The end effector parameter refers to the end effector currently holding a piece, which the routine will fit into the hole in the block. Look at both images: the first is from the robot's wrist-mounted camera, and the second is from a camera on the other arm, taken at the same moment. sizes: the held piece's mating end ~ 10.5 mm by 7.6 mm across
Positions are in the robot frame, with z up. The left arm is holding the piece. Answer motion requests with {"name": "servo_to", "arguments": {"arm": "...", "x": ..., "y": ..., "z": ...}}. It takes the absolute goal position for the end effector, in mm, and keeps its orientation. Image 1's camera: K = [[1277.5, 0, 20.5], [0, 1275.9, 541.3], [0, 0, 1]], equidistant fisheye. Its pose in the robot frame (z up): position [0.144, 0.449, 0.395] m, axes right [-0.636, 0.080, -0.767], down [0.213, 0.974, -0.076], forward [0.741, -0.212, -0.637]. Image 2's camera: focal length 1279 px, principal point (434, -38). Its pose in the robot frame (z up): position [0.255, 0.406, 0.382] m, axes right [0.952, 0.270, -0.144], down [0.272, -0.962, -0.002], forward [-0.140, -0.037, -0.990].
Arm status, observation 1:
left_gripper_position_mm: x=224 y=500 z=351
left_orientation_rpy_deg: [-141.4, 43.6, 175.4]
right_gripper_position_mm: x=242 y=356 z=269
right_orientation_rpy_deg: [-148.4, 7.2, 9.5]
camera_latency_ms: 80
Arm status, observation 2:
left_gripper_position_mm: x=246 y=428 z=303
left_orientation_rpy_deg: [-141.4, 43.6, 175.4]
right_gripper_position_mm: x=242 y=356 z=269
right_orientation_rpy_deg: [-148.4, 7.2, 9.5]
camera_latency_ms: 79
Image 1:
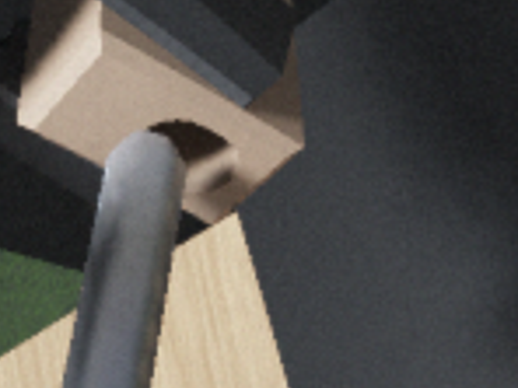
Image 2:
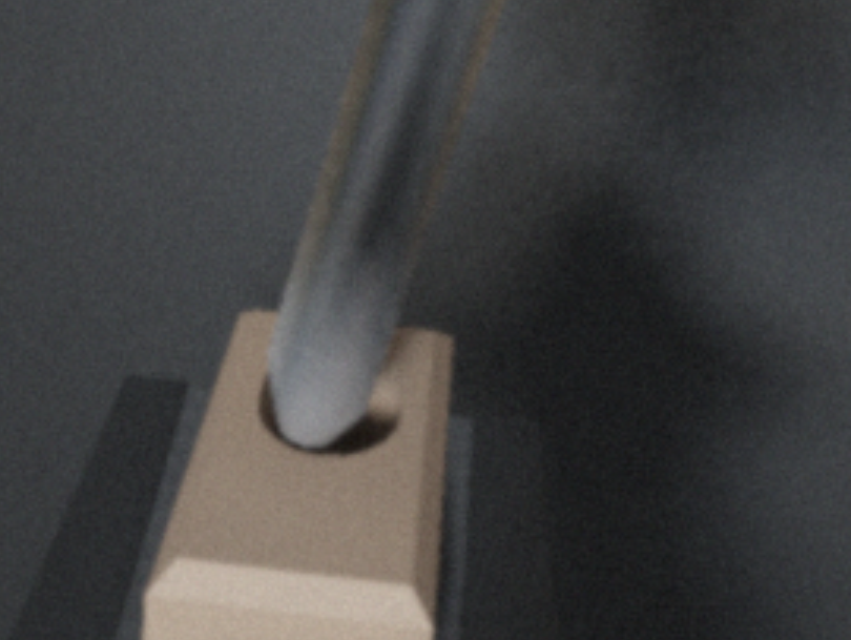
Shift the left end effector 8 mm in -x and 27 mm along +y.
{"name": "servo_to", "arguments": {"arm": "left", "x": 238, "y": 455, "z": 303}}
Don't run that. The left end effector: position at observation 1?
x=224 y=500 z=351
